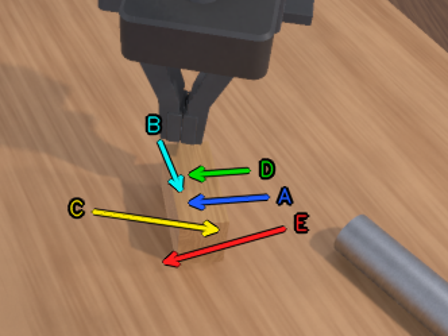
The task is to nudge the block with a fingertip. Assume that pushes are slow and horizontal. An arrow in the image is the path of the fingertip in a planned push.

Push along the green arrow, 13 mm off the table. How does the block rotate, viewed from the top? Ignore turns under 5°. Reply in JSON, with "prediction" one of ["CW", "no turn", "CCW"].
{"prediction": "CCW"}
